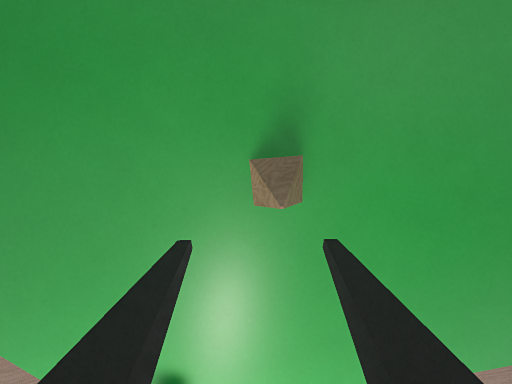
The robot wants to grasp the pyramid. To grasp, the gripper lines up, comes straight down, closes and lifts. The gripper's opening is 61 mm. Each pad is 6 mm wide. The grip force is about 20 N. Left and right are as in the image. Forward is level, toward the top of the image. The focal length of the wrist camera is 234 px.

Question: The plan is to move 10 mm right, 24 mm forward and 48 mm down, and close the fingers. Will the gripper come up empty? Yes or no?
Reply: Yes

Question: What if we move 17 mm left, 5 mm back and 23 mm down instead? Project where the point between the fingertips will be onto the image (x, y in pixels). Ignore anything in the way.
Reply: (226, 223)

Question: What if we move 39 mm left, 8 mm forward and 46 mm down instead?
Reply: (194, 184)
